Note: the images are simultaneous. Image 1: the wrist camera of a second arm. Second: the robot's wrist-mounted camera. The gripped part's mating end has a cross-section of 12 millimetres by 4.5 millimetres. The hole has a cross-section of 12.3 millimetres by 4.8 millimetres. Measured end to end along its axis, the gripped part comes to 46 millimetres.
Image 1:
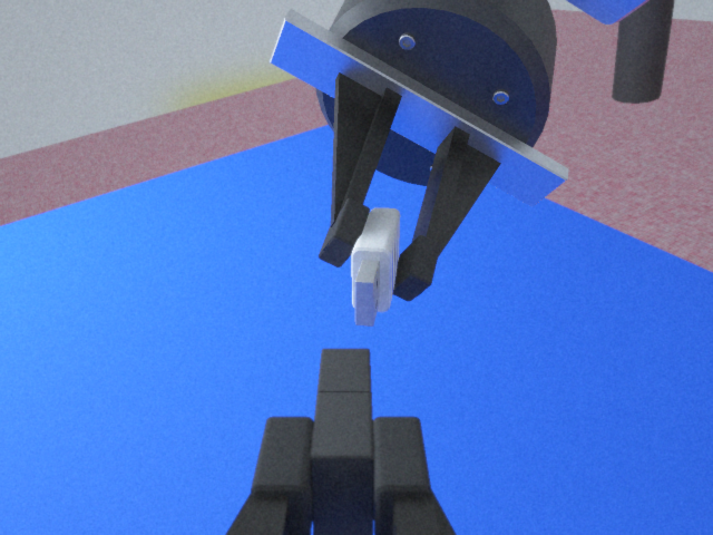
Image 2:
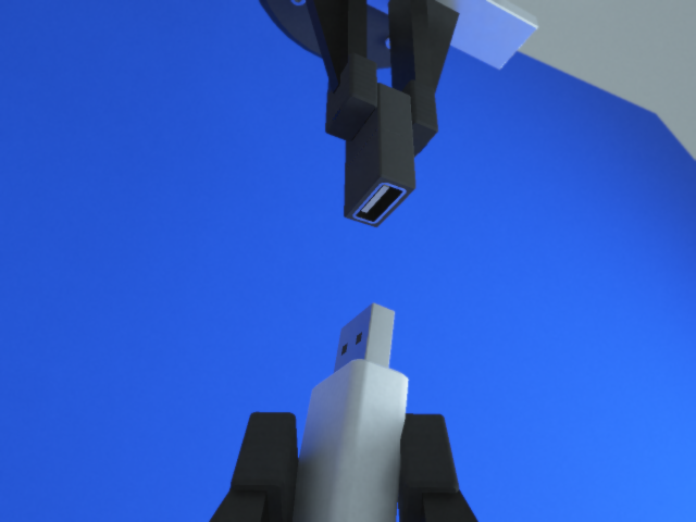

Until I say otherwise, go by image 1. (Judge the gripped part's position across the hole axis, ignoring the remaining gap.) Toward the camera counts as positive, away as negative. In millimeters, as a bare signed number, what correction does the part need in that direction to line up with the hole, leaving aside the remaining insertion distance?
-1.7
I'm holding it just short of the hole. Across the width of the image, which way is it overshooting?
To the right.
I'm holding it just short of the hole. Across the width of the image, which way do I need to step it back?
To the left.
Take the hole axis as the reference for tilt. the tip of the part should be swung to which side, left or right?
right
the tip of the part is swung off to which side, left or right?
left
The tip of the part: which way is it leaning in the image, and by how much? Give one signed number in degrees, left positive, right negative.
9°
